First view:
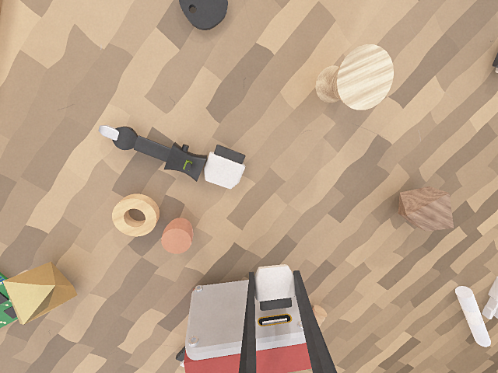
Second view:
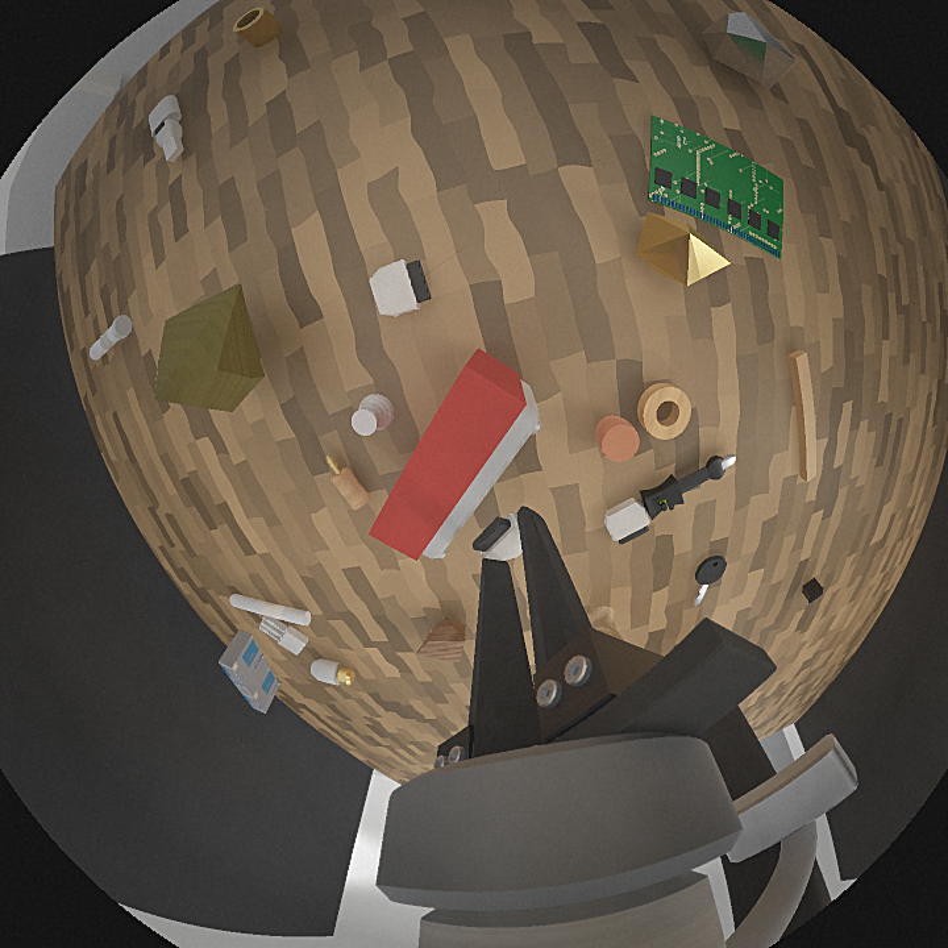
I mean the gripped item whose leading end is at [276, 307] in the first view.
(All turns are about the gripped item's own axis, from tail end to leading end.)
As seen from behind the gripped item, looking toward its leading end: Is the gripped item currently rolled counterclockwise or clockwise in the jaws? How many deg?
Counterclockwise, 10.7°

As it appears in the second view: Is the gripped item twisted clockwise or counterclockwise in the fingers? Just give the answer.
Clockwise

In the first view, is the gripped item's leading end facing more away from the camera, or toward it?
Away

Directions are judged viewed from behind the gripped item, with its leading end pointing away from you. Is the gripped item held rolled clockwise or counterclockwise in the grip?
Counterclockwise
